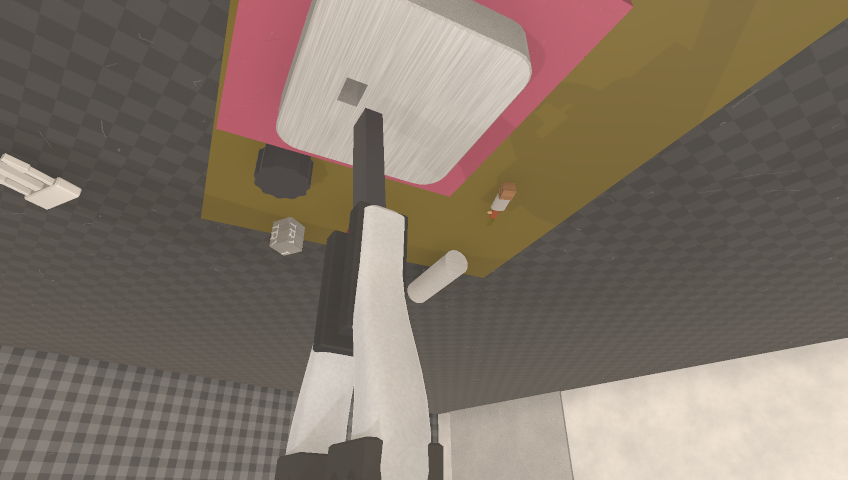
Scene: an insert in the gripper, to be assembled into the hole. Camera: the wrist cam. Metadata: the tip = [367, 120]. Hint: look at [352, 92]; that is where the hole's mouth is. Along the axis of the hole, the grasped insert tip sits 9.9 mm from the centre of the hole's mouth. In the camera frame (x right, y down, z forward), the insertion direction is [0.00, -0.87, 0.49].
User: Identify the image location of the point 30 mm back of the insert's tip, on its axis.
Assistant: [368, 197]
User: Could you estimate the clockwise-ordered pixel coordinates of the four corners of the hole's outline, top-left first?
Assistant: [347, 77], [368, 85], [356, 106], [336, 99]
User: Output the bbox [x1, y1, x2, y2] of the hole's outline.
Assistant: [336, 77, 368, 106]
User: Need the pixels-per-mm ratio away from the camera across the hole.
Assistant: 2.3
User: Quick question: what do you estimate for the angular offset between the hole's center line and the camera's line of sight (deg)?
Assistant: 43 deg
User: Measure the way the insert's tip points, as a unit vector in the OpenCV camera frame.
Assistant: [-0.06, -0.87, 0.50]
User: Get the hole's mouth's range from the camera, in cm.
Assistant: 16.2 cm
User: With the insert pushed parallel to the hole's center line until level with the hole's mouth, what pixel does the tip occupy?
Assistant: [369, 98]
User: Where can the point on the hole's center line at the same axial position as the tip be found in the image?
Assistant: [350, 114]
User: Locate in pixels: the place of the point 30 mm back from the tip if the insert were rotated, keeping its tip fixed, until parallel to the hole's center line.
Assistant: [362, 197]
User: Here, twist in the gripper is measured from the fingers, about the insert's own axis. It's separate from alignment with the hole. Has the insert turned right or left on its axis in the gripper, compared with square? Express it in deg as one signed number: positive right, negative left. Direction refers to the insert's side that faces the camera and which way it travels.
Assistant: 0
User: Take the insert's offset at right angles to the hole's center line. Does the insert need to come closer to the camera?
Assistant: Yes.
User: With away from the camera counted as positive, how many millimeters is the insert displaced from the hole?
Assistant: 1.6 mm
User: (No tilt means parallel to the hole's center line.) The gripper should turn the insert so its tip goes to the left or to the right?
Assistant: So the tip goes to the right.
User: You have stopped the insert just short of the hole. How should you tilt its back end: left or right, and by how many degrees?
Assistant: Left, 3°
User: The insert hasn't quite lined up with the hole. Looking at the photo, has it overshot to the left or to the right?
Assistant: It has overshot to the right.
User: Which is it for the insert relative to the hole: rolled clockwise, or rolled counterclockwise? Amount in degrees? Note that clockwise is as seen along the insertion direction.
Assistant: Clockwise, 4 deg
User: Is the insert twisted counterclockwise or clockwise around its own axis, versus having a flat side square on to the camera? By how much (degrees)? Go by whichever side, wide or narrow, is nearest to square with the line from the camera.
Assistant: Clockwise, 26 deg
